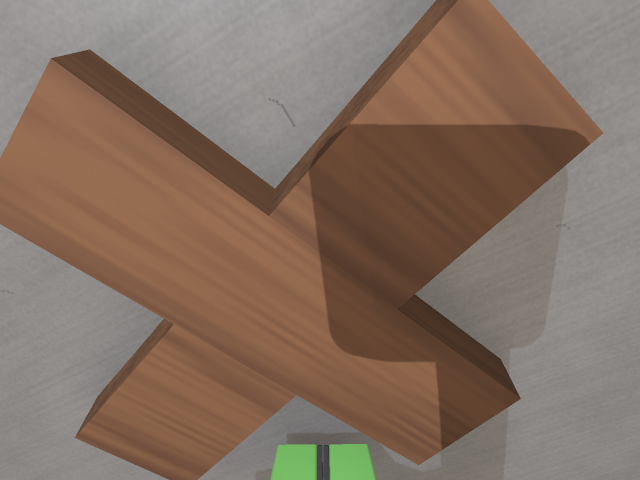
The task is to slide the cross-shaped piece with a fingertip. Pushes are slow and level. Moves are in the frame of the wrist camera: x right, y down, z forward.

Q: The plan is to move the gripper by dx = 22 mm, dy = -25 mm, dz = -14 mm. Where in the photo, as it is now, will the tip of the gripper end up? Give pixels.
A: (430, 374)

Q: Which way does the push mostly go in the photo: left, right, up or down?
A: right

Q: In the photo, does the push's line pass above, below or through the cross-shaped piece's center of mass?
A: Below it

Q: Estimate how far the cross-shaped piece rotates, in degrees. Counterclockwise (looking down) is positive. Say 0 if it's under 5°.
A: 27

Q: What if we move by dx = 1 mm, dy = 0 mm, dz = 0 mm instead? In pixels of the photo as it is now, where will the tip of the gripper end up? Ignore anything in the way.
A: (326, 463)
